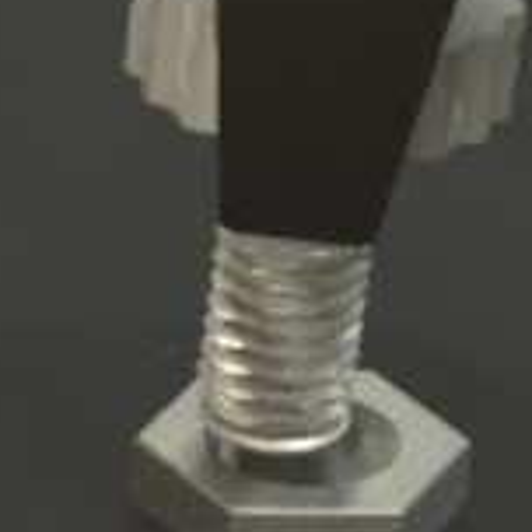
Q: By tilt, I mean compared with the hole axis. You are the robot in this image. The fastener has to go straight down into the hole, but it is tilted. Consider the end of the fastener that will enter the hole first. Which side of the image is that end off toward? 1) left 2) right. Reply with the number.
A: 1
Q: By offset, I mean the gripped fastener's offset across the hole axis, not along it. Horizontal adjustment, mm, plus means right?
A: 3 mm
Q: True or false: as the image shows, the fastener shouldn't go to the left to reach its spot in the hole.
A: True
